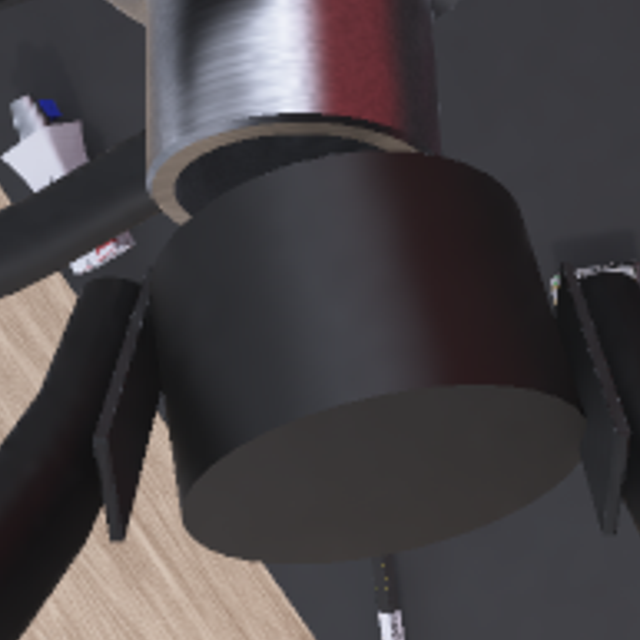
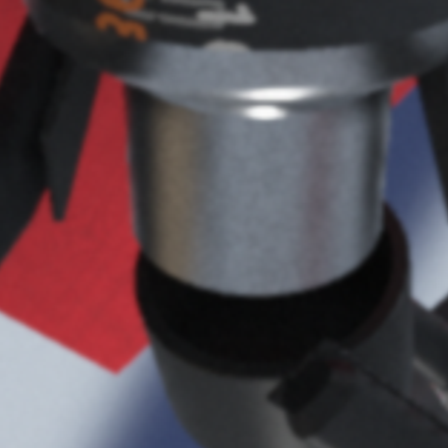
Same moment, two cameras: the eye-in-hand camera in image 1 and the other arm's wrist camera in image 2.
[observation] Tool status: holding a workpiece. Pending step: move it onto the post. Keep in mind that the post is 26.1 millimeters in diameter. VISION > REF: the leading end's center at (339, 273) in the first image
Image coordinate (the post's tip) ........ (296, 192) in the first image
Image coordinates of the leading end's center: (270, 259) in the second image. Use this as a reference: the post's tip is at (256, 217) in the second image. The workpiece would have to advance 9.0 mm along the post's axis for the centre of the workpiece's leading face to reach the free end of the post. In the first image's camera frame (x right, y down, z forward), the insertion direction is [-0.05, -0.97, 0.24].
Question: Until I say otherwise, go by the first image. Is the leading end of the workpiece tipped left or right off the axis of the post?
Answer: left
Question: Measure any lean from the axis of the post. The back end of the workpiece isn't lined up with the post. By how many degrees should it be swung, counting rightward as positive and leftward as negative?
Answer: -8°
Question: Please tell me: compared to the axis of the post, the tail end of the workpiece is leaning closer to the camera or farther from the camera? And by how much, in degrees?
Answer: 12° closer
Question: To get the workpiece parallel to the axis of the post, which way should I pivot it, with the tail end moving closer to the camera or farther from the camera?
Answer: farther
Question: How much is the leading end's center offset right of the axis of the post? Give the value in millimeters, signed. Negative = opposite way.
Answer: 3.4
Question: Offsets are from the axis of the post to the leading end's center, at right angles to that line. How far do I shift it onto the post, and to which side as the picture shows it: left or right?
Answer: 3.4 mm to the left
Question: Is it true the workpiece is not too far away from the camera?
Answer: Yes
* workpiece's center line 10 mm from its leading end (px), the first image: (363, 376)
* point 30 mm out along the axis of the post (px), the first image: (309, 528)
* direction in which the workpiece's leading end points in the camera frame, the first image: [-0.20, -0.89, 0.42]
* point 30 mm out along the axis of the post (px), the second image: (253, 417)
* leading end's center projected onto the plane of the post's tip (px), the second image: (271, 194)
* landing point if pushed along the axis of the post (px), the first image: (334, 175)
